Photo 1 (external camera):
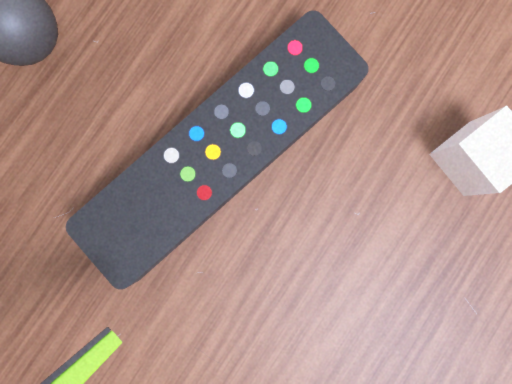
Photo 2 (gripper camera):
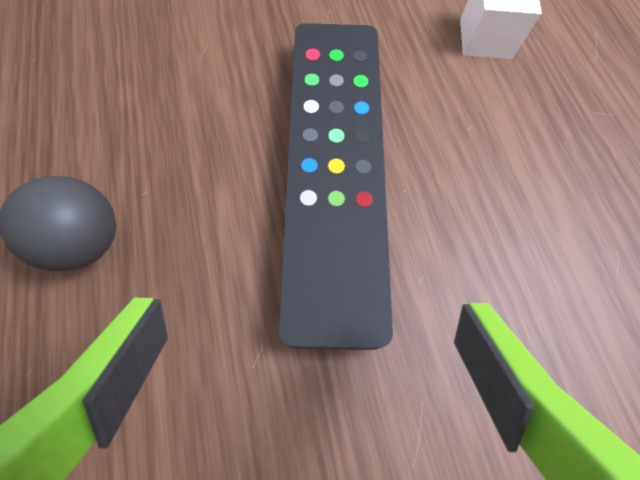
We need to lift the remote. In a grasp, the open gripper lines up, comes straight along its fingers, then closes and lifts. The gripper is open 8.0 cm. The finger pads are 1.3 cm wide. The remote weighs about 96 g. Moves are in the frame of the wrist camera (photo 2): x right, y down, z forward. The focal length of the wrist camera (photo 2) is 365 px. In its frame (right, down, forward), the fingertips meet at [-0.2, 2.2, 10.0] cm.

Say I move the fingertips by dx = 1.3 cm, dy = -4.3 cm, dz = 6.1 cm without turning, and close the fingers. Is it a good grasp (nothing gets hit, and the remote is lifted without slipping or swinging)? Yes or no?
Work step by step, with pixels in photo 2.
Open fingertips: [253, 190] and [434, 193]
Their height above the table: 1.5 cm
Way in: clear.
The fingers overlap it by 1.0 cm from their tips.
Width at the pads: 4.2 cm
Once gripped, the pads press on it head-on.
Weight: about 96 g
Center of mass: [335, 168]
The pads can hold that.
Answer: Yes
